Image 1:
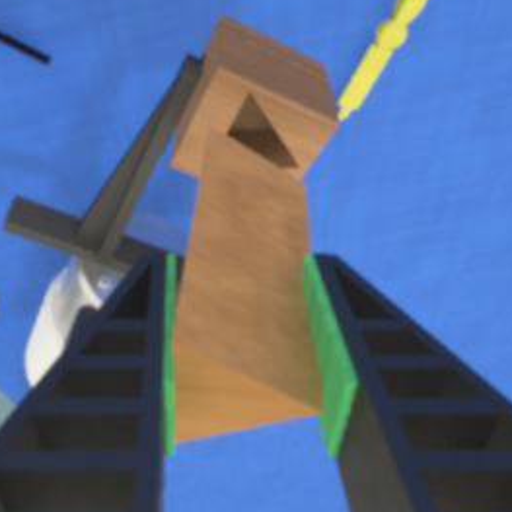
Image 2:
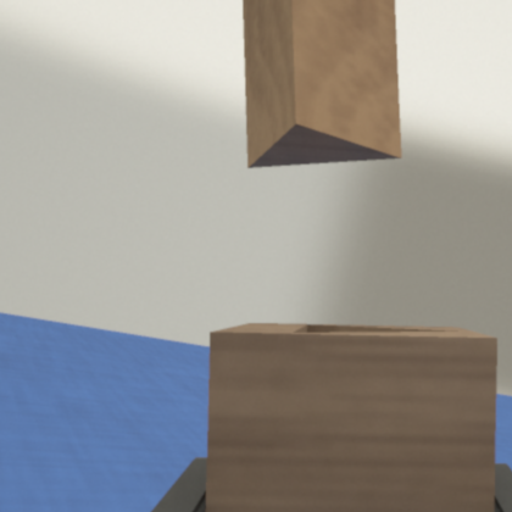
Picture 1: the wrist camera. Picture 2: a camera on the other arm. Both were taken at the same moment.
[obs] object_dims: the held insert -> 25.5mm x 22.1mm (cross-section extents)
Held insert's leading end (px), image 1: x=239, y=179
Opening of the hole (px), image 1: x=251, y=146
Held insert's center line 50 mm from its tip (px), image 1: x=226, y=346
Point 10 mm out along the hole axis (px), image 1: x=251, y=167
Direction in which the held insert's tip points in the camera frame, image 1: [0.12, -0.71, 0.70]
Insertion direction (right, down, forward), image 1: [0.07, -0.74, 0.67]
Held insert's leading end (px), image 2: x=315, y=152
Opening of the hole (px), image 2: x=354, y=329
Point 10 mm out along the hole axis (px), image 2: x=355, y=259
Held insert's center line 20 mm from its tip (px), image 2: x=311, y=23
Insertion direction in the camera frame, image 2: [-0.02, 1.00, -0.01]
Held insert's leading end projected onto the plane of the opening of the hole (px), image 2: x=312, y=326
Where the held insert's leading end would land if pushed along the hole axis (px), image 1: x=239, y=119

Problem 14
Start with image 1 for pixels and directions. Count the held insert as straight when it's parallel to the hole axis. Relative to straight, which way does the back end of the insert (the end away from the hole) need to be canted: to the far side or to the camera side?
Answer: Far side

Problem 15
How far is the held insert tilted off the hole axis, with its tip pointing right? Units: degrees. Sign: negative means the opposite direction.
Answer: 2

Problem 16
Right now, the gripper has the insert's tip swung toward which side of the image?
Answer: Right

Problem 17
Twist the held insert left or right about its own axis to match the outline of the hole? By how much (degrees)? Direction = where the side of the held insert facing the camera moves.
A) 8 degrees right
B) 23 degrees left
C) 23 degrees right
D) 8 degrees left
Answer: C

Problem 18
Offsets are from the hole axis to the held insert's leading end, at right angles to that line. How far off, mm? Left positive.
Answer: 3.0 mm

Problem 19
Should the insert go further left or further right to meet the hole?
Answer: right

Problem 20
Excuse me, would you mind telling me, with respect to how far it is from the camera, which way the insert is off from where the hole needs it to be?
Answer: Too near the camera

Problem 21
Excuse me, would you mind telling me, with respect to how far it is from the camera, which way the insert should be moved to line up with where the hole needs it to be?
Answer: Farther from the camera
